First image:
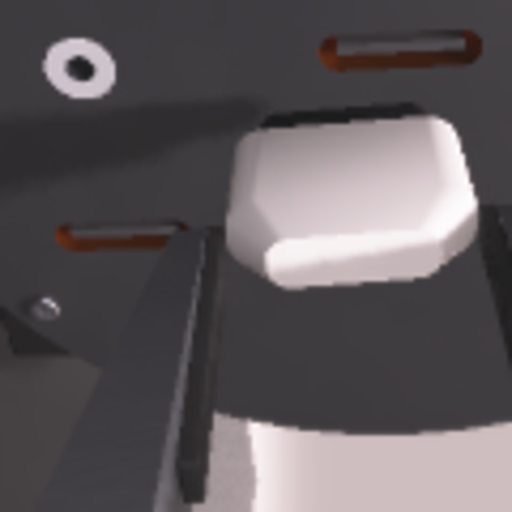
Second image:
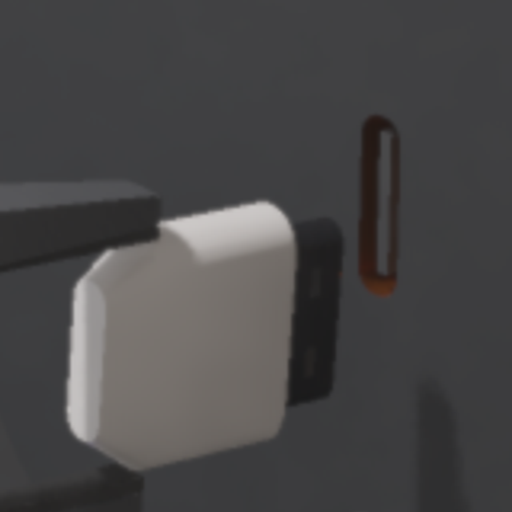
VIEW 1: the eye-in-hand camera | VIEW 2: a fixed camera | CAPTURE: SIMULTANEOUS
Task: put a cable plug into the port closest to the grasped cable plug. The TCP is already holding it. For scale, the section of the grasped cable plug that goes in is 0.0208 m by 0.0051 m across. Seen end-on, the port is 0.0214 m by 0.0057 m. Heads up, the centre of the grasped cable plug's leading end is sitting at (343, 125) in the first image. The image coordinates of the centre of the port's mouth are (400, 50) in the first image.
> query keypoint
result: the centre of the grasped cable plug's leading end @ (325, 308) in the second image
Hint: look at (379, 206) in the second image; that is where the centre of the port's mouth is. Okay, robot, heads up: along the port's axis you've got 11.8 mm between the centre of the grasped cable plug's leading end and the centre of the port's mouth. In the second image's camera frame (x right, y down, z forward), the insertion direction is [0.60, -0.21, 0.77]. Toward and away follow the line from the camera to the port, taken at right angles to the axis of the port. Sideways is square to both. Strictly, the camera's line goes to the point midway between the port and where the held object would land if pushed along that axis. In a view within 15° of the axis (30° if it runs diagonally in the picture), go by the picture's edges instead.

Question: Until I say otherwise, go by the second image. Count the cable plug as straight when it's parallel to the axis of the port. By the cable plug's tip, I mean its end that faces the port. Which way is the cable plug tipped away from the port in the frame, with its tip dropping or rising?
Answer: dropping
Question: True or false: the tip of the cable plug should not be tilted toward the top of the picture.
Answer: False
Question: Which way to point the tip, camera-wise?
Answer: Away from the camera.
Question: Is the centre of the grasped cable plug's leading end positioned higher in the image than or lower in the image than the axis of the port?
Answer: lower
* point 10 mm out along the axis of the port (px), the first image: (402, 94)
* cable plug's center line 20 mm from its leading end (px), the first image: (350, 205)
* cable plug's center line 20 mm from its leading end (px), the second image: (173, 341)
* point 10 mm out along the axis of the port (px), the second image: (318, 232)
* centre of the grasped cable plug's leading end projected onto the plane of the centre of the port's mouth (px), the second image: (397, 276)
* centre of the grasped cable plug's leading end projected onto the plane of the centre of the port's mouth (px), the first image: (345, 72)
